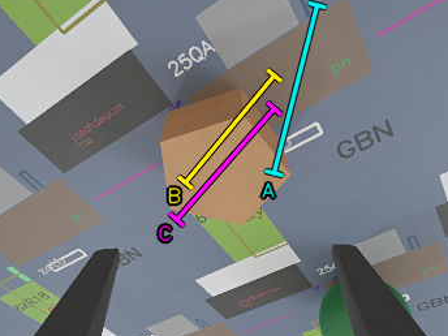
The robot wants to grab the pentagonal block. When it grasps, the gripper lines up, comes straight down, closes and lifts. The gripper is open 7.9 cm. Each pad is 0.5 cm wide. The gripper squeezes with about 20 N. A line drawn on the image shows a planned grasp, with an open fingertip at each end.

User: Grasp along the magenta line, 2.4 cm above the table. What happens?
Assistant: It's held firmly, and lifts cleanly.
